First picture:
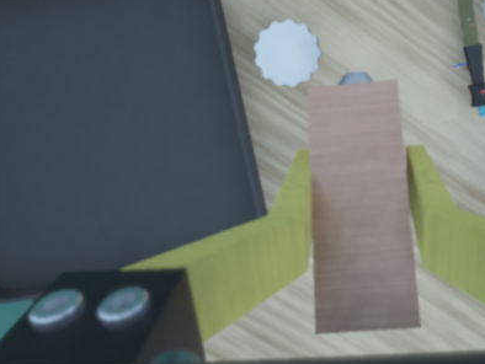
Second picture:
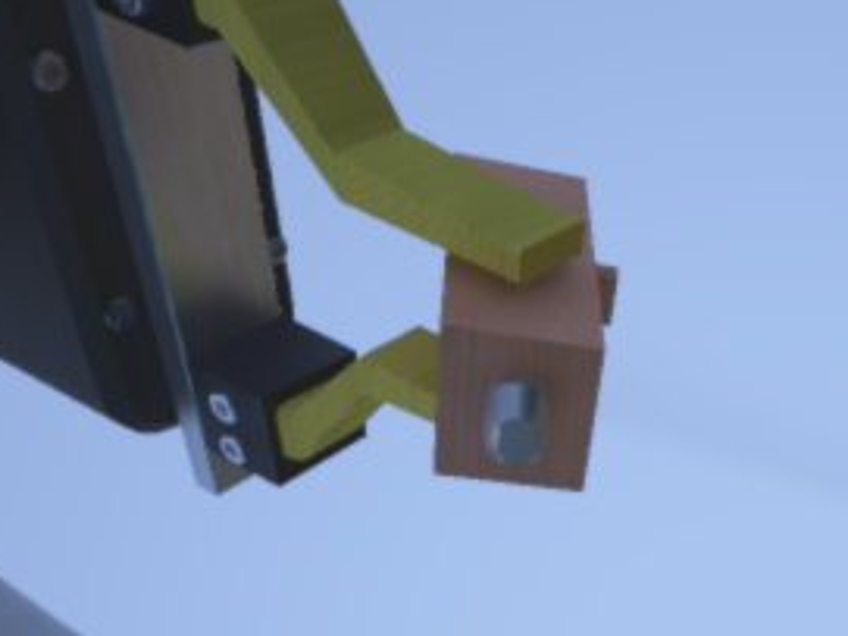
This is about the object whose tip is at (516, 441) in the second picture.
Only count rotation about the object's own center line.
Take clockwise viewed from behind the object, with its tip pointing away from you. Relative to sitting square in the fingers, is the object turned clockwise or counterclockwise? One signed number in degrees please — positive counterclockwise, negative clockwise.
5.8
